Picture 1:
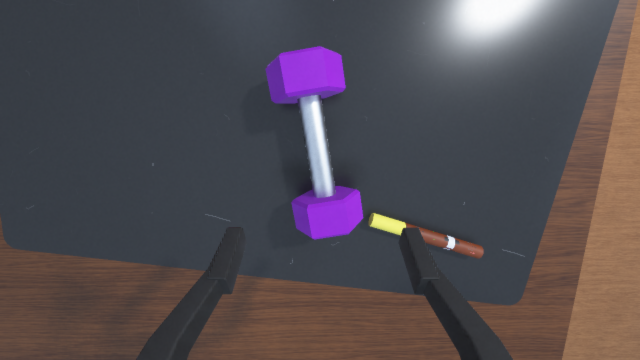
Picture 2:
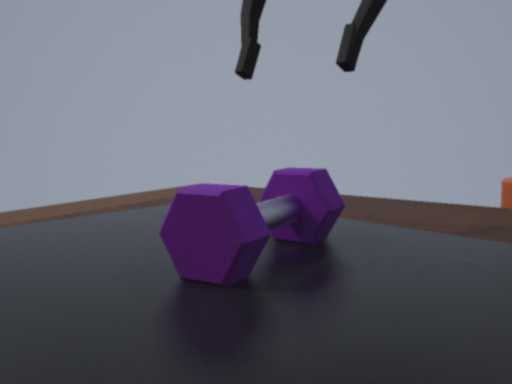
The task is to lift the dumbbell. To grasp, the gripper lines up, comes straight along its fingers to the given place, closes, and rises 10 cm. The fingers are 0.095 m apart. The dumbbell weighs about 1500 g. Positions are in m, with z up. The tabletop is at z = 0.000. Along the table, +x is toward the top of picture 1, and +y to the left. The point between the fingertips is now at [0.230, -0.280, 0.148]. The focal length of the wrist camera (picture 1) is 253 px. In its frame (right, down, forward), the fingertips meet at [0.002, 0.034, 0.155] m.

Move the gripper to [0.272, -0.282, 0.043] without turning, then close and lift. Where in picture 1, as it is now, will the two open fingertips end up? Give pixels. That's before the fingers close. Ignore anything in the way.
[275, 150] and [371, 150]

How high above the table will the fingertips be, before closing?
0.043 m

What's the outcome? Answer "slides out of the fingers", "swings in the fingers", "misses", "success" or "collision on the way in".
slides out of the fingers
